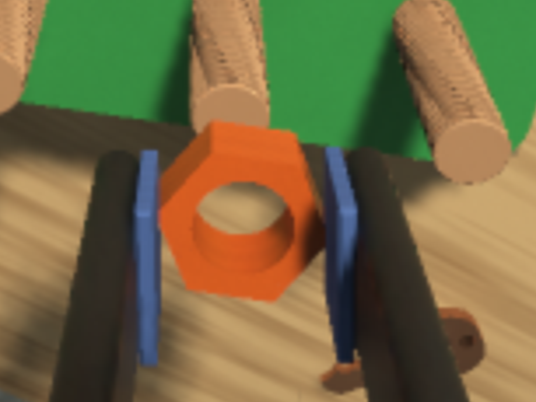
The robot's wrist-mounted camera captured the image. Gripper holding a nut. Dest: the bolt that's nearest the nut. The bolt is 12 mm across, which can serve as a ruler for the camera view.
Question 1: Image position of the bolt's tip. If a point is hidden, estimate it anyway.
[230, 119]
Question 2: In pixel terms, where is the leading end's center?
[240, 191]
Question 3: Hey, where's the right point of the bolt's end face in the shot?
[270, 117]
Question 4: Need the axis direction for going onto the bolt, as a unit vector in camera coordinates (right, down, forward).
[0.01, -0.39, 0.92]
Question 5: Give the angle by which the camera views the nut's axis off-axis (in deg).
27
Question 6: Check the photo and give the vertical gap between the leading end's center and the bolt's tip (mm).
16
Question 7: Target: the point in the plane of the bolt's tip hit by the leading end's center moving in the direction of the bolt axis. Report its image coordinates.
[237, 124]
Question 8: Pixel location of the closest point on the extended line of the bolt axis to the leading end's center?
[233, 185]
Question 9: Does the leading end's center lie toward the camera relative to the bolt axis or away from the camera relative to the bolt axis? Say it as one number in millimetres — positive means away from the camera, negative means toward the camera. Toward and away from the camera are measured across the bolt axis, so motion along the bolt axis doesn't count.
+1
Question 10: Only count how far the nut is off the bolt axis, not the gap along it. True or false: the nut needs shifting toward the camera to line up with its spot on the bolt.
True
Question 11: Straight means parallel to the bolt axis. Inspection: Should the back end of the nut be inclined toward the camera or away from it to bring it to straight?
The back end should be inclined 10° away from the camera.
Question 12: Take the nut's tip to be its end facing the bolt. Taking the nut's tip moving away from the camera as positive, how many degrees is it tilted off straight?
10°
